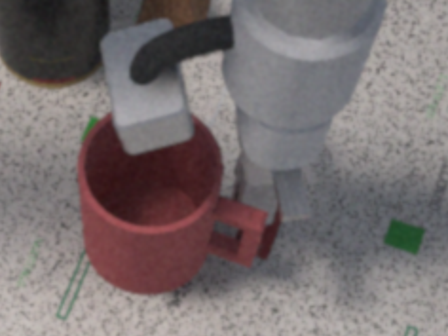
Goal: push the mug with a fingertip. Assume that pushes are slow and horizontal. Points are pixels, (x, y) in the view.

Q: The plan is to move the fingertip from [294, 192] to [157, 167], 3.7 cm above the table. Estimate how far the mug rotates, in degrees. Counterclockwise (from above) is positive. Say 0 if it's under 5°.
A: 36
